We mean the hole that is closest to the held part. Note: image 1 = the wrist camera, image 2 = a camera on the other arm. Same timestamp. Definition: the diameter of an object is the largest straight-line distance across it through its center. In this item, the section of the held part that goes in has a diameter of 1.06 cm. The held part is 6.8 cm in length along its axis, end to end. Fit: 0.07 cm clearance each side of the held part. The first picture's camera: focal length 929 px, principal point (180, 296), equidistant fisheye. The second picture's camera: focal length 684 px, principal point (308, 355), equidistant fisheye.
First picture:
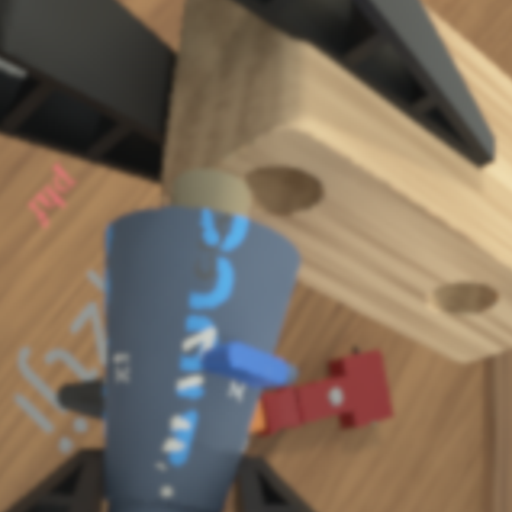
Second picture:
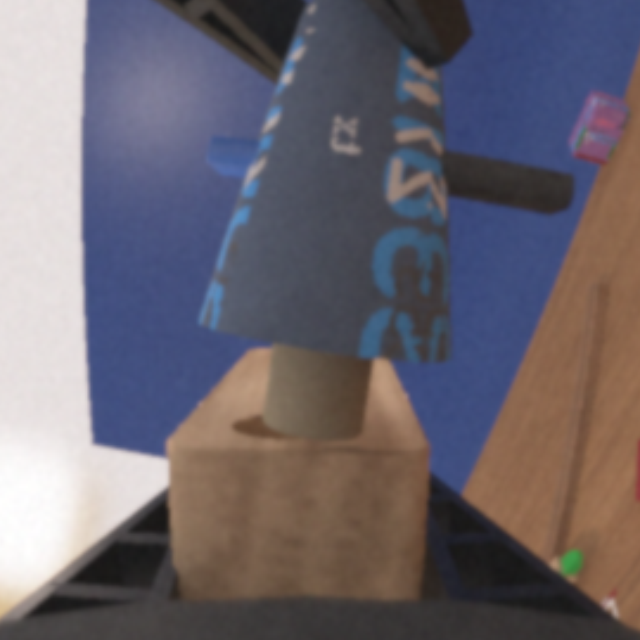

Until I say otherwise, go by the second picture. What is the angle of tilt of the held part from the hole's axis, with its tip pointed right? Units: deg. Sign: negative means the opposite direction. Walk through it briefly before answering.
Tip at (311, 427)
30 mm back along its center line: (354, 142)
If it were straight, that would be at (314, 137)
The difference has a component of 40.4 px right
At about 9.78 px/mm, that's 40.4 / 9.78 = 4.1 mm
Its tail end leans asin(4.1 / 30) = 8° that way, so its tip points left
=> -8
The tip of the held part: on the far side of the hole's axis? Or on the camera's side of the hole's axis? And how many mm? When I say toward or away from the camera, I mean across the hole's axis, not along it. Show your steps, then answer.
The second picture: tip at (311, 427), hole at (284, 425)
The first picture: tip at (211, 187), hole at (280, 191)
Let g be the gap along the axis, d the offset away from the second picture's camera, and s the offset to the right in the second picture
s ≈ 3.1 mm
In the second picture it looks -0.3 mm out along the axis: 0.97 g + 0.25 d = -0.3
In the first picture it looks -9.3 mm across the axis (right is positive): 0.77 d - 0.64 s = -9.3
Solving: g = 2.1 mm, d = -9.5 mm
=> 9.5 mm to the camera's side
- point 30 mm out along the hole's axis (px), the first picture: (270, 392)
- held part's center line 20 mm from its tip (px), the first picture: (190, 325)
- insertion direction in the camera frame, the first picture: [0.09, -0.89, 0.46]
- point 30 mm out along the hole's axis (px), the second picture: (285, 169)
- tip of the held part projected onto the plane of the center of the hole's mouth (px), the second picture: (311, 447)
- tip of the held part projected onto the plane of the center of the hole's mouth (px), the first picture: (213, 174)
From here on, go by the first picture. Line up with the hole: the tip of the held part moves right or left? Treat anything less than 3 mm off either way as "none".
right
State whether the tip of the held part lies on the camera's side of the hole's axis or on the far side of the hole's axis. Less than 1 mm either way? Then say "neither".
camera's side
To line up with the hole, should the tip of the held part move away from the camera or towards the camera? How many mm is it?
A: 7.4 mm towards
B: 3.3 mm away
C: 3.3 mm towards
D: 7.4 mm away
B
